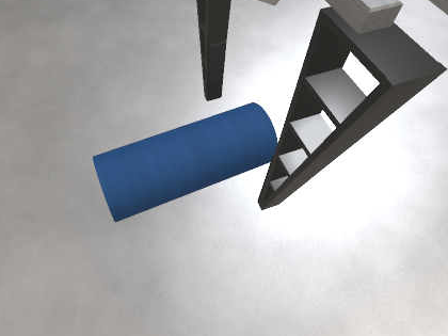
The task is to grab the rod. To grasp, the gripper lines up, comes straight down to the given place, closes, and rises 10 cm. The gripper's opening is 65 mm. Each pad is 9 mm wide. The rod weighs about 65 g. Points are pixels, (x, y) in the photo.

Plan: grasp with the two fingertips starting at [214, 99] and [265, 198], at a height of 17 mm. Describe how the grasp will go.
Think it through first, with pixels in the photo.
Way in: clear.
The fingers overlap it by 17 mm from their tips.
Width at the pads: 32 mm
Once gripped, the pads press on it about 5° from head-on.
Weight: about 65 g
Center of mass: [186, 159], 28 mm horizontally from the middle of where it's gripped
The pads can hold that.
Answer: It's held firmly, and lifts cleanly.
